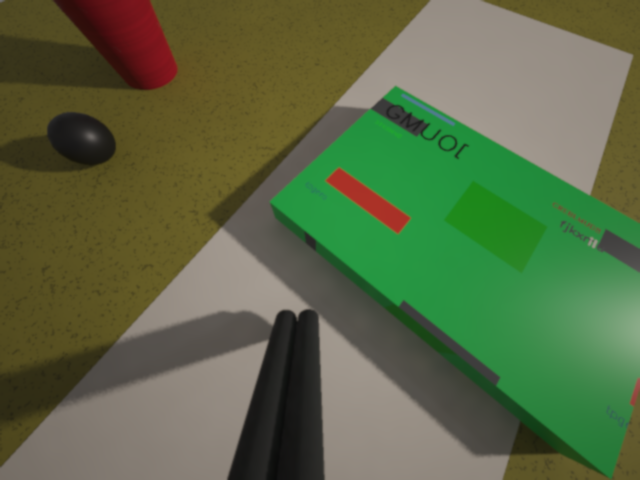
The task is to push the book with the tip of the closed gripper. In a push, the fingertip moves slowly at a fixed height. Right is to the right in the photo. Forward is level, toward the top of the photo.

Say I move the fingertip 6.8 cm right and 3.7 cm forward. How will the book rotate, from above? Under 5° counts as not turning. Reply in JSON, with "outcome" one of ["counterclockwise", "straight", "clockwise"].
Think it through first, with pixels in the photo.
The push goes from (297, 323) to (411, 259).
In the photo, it goes mostly right.
The center of mass is at (460, 231).
The push's line passes through the center of mass.
Pushing right, through the center of mass, slides it with almost no turn.
Answer: {"outcome": "straight"}
